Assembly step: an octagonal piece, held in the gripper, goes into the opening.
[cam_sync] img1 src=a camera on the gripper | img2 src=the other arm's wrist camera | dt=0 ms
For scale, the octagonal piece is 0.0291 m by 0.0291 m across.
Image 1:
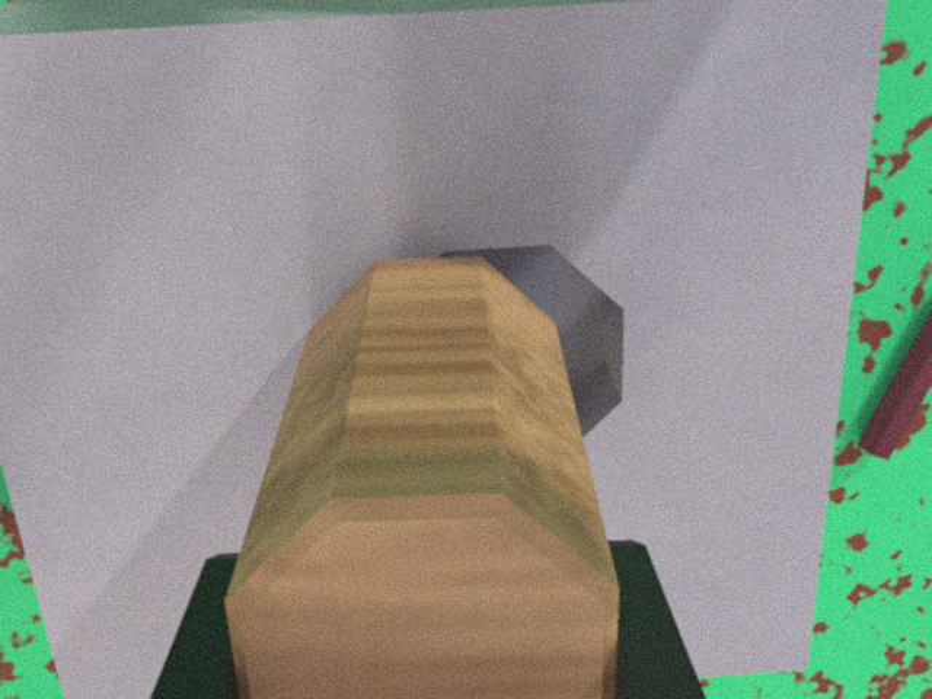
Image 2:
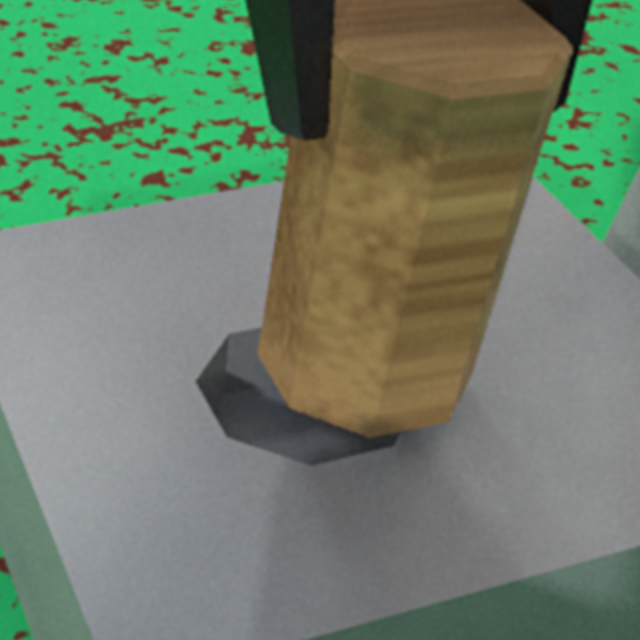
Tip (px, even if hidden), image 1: [433, 367]
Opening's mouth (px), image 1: [501, 364]
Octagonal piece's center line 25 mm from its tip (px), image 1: [430, 475]
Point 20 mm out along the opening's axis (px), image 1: [517, 445]
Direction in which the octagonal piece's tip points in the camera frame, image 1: [-0.01, -0.41, 0.91]
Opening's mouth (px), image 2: [307, 387]
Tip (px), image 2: [363, 370]
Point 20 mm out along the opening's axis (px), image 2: [323, 275]
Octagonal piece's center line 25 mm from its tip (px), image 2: [396, 226]
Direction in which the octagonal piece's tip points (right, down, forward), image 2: [-0.07, 0.71, 0.70]
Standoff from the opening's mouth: 1.8 mm
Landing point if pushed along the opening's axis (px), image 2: [361, 380]
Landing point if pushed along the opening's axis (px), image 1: [433, 361]
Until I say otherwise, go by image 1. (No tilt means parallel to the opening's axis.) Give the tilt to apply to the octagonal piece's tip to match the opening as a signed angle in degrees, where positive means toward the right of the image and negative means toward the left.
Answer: -2°
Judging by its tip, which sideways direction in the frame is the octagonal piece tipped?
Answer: Right
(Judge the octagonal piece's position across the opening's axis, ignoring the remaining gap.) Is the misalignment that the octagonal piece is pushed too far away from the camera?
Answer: No
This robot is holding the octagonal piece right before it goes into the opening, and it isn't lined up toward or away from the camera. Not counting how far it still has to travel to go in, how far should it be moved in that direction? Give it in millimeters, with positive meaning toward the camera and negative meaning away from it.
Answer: -1.6 mm
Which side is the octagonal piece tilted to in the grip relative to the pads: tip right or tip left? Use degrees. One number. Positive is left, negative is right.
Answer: 0
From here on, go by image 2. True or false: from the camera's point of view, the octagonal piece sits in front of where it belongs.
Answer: False
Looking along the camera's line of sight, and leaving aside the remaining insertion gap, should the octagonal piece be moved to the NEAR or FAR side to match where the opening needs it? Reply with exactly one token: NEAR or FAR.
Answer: NEAR
